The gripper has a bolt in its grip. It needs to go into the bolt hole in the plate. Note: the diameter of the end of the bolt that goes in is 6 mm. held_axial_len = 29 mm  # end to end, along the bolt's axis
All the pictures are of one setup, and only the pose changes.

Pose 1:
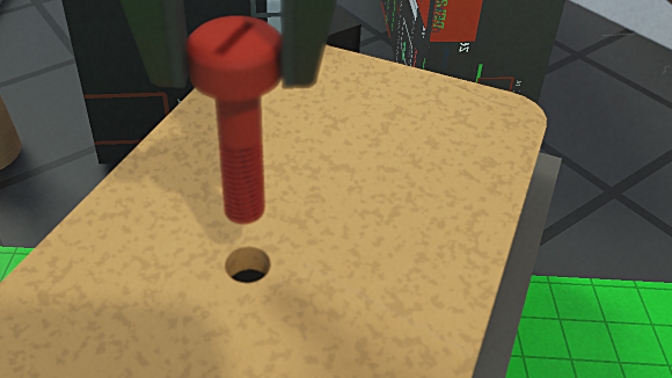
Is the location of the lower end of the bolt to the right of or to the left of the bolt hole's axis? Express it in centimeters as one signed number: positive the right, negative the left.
0.0
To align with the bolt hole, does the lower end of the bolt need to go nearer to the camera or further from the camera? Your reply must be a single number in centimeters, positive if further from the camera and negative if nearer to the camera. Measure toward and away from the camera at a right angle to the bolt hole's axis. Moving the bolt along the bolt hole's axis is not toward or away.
0.0
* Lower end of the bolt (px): [244, 210]

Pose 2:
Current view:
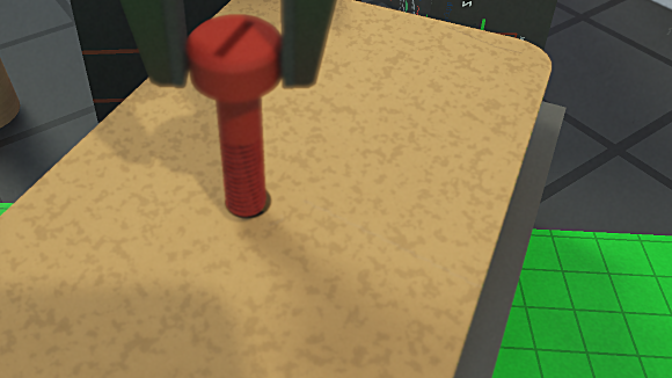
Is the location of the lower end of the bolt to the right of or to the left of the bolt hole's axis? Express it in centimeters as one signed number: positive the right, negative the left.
0.0
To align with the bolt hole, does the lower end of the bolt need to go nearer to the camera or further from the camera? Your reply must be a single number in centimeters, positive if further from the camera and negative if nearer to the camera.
+0.3
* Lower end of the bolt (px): [245, 201]
